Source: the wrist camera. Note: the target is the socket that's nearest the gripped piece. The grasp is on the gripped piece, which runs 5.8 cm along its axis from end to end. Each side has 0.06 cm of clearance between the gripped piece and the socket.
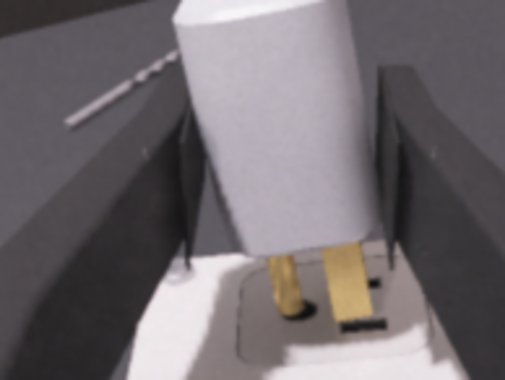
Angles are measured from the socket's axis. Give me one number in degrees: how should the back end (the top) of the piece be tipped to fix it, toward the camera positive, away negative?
+7°
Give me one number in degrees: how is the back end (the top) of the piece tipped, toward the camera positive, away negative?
-7°
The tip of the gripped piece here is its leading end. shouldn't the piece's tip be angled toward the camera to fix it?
no
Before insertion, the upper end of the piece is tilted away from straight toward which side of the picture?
Left
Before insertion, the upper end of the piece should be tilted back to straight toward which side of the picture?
Right
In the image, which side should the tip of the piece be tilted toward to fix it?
Left
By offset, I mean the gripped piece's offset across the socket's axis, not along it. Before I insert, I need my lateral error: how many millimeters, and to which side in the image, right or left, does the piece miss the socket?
1 mm, left
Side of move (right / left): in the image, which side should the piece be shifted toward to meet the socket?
Right
